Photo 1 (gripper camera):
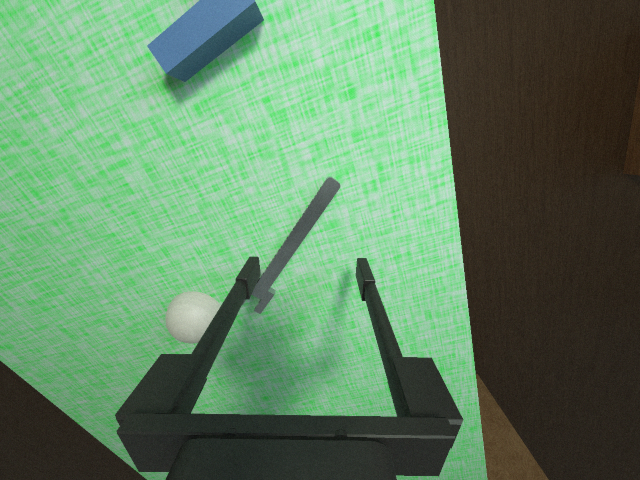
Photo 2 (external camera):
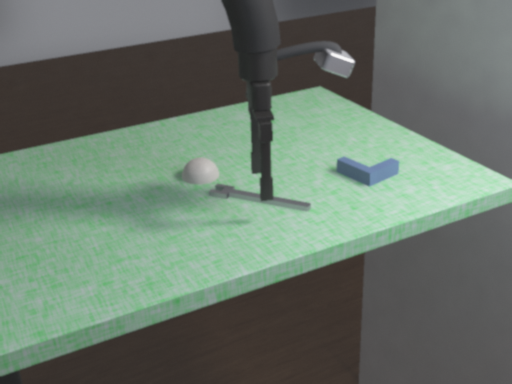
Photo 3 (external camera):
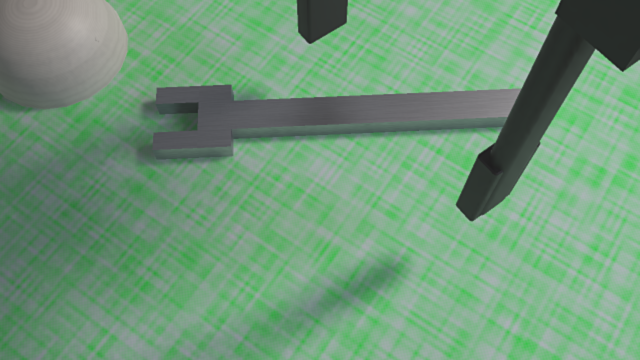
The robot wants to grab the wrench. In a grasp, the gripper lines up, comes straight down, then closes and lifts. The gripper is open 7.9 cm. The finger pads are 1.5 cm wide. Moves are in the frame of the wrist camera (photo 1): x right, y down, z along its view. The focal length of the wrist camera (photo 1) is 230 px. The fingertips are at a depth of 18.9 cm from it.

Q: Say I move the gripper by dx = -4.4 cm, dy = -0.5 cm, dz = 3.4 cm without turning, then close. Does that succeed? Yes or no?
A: Yes
